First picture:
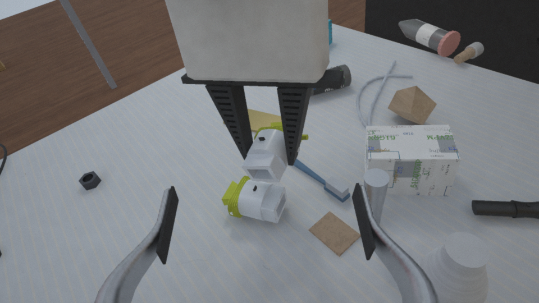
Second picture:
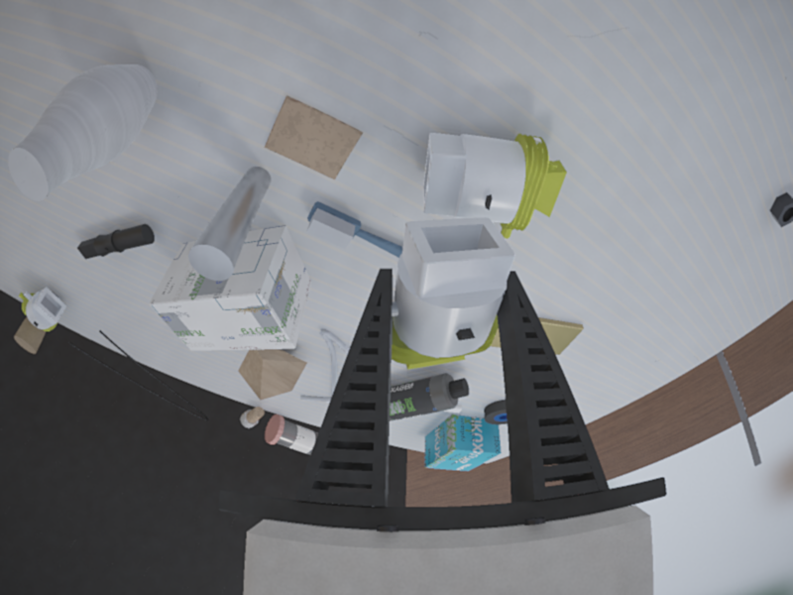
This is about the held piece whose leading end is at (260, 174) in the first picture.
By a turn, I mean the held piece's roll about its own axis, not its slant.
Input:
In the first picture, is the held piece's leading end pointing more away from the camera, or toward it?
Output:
Toward

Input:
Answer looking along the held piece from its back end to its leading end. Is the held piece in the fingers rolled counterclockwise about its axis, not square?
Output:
No

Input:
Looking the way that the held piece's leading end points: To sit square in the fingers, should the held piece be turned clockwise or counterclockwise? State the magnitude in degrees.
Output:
Counterclockwise, 15°

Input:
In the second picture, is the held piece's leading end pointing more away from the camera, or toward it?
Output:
Toward

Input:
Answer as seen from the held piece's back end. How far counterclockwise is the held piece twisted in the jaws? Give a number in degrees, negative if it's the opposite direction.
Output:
-15
